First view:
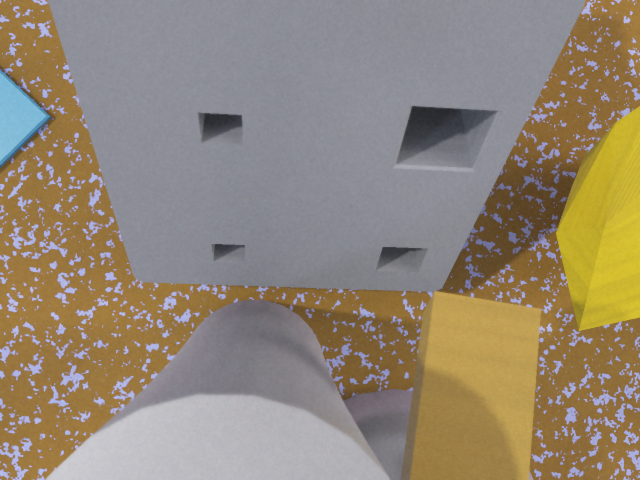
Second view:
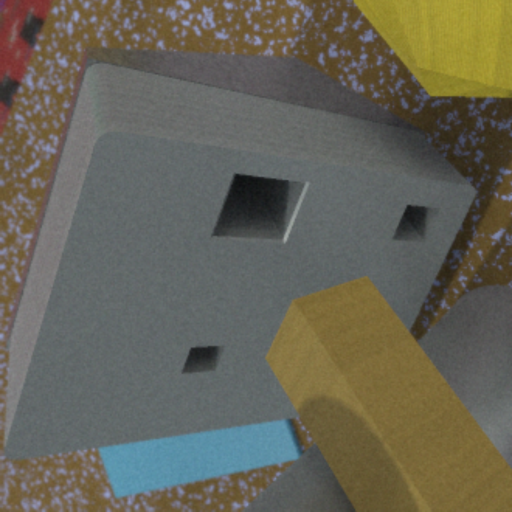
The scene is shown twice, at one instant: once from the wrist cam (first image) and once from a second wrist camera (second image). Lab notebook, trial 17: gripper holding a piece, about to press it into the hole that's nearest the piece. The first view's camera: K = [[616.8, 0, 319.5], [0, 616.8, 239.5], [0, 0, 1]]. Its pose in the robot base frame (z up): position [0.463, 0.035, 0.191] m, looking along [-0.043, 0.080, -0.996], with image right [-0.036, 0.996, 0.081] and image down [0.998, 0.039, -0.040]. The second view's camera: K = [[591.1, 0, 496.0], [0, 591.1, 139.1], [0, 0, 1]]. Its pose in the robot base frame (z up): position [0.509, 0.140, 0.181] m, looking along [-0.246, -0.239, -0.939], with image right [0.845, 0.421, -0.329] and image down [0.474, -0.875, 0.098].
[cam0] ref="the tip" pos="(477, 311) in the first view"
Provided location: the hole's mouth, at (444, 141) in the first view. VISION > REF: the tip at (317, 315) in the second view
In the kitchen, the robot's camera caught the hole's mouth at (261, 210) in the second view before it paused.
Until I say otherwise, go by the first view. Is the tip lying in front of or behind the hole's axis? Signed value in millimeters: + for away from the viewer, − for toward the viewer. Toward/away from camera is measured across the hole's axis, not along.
0.7

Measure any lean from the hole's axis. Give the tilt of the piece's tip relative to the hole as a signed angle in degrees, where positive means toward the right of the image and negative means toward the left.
+15°

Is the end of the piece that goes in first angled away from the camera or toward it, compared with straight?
toward

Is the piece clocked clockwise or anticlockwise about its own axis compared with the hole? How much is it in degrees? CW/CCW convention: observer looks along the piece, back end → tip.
6 deg anticlockwise

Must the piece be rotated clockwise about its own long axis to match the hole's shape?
yes

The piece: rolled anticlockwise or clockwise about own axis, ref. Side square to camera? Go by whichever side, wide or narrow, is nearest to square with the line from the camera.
clockwise
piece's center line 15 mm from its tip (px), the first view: (467, 403)
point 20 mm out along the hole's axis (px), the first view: (458, 221)
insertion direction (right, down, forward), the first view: [-0.01, -0.83, 0.56]
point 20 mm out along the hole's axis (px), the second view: (286, 261)
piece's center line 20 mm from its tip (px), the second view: (376, 403)
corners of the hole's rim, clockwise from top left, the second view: (236, 175), (306, 183), (283, 241), (213, 237)
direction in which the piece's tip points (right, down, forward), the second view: [-0.64, -0.63, 0.44]
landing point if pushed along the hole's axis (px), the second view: (264, 207)
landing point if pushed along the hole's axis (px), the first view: (447, 142)

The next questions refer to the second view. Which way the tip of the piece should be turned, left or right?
It should be turned to the right.

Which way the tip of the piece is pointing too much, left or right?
It points too much to the left.
